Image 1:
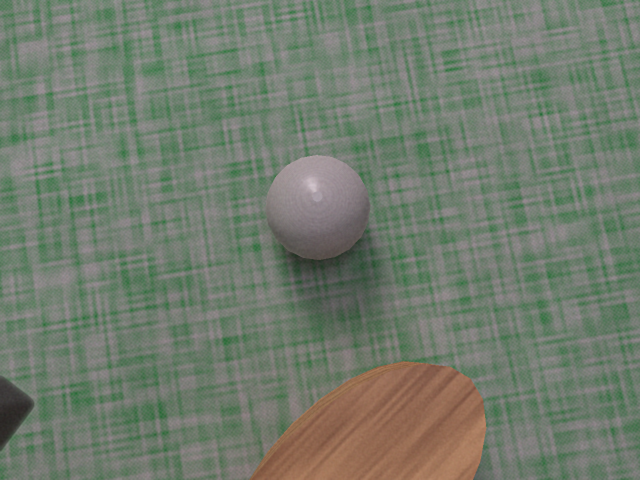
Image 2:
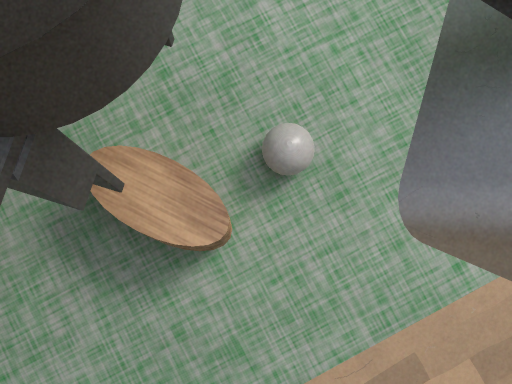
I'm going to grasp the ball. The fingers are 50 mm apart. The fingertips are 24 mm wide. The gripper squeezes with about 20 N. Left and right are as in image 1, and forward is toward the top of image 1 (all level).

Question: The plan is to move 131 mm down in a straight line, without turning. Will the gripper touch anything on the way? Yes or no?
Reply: Yes
